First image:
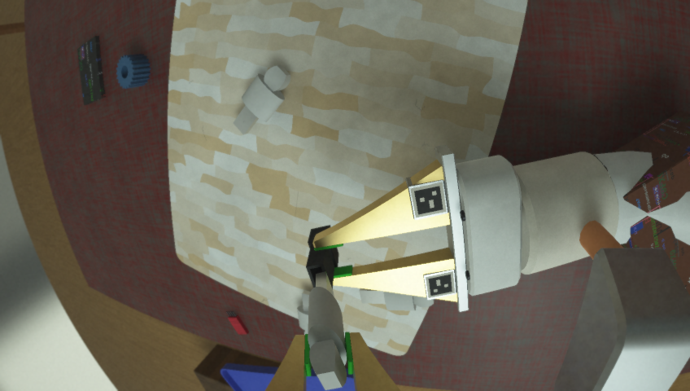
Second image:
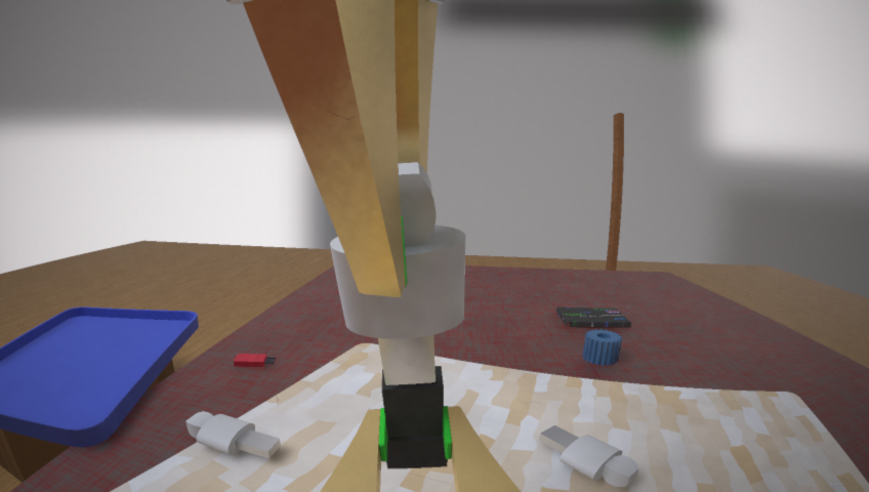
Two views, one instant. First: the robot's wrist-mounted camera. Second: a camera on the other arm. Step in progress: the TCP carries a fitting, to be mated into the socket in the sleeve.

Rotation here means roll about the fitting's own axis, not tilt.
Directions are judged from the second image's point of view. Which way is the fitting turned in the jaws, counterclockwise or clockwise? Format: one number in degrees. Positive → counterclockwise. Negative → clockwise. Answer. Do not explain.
14
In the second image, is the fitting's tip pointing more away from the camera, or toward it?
Away
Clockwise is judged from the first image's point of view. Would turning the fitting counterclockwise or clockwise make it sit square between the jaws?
Clockwise
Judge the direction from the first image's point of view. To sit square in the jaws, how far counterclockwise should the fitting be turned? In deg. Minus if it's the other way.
-14
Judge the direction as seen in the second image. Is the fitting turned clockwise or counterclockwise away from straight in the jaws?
Counterclockwise
